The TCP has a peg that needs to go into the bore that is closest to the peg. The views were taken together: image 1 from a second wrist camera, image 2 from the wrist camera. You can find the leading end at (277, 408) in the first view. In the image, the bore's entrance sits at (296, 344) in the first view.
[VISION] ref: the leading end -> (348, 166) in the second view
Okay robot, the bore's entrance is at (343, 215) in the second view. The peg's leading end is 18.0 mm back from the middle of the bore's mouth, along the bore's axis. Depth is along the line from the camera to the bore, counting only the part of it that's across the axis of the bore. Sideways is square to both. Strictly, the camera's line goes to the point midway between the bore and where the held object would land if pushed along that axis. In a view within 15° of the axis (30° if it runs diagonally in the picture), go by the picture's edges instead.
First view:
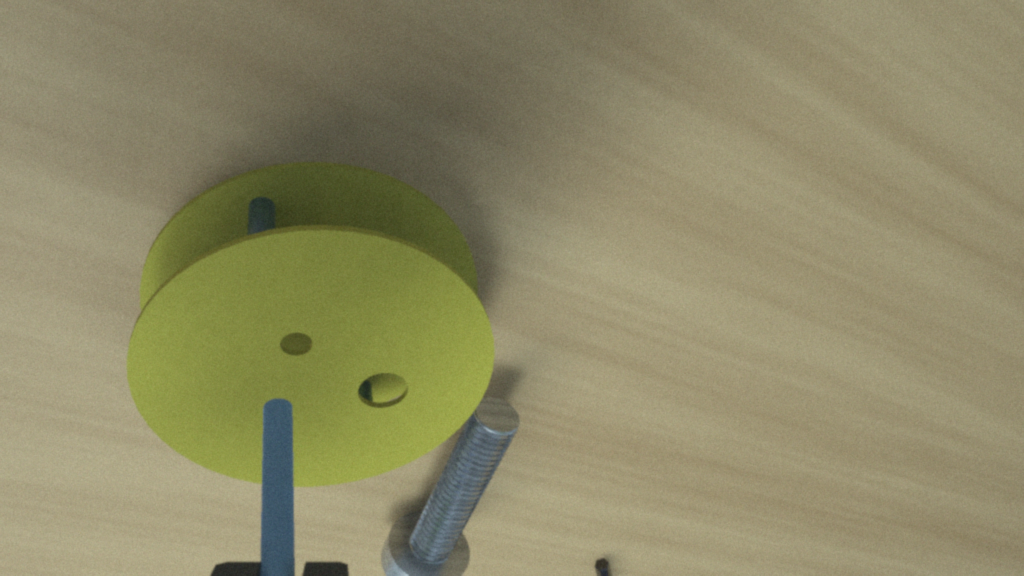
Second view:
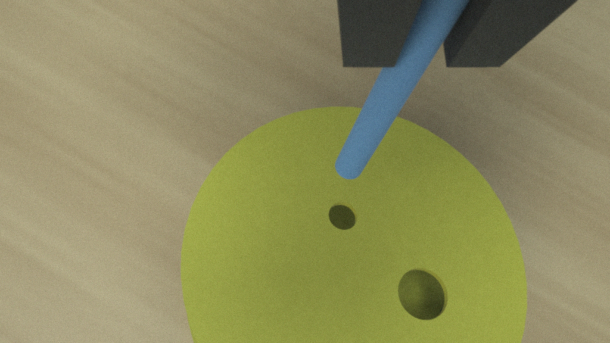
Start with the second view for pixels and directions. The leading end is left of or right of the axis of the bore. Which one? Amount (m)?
Left, 0.0039 m
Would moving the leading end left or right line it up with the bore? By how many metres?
Right, 0.0039 m
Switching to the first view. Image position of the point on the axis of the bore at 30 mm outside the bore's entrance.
(299, 470)
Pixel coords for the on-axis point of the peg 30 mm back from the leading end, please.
(277, 560)
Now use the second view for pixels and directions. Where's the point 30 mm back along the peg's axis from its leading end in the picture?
(405, 64)
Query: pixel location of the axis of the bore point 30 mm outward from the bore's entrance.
(387, 149)
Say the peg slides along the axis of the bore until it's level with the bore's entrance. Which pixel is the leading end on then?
(327, 203)
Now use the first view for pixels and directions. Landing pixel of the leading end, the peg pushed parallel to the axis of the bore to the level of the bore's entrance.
(278, 336)
